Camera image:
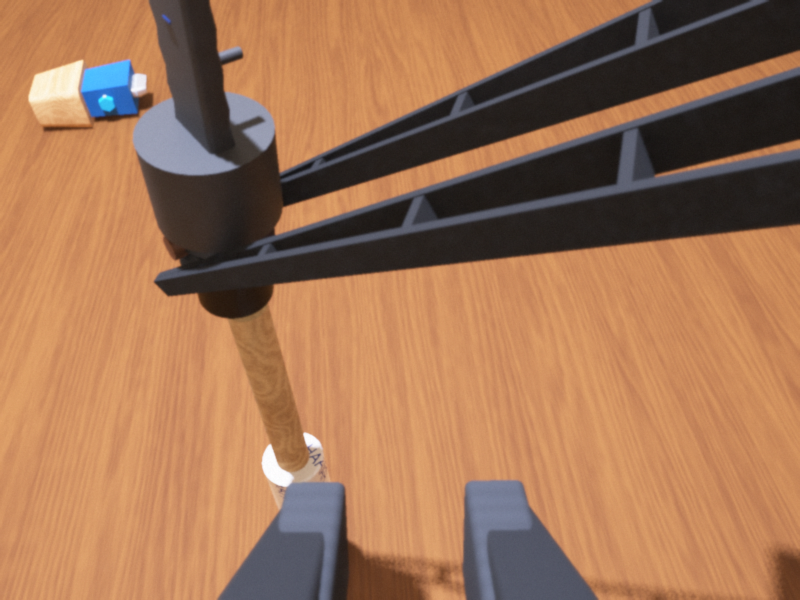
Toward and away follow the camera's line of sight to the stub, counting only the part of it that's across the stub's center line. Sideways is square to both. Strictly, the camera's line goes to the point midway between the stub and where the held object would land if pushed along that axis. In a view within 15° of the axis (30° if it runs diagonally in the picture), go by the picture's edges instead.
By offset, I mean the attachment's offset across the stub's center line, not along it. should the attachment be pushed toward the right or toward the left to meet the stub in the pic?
toward the right
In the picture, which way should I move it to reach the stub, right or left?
right
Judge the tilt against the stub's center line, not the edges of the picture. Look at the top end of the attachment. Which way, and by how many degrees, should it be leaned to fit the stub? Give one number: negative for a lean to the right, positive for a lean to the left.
+4.2°
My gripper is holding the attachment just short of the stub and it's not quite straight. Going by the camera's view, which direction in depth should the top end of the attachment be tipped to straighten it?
Away from the camera
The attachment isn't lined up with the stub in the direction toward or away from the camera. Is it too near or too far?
Too near
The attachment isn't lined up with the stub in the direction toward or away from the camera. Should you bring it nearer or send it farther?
Farther
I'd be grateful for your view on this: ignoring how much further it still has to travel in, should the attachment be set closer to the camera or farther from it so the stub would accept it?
farther
